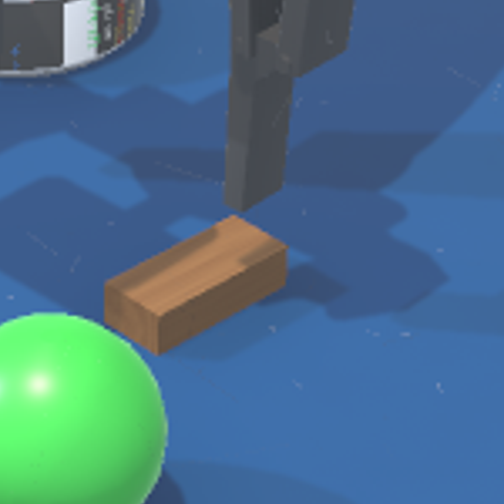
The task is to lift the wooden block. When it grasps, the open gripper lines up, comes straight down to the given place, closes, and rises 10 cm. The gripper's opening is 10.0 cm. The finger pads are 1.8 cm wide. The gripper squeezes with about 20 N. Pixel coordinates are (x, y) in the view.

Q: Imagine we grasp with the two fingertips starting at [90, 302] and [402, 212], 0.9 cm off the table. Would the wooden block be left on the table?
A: No.
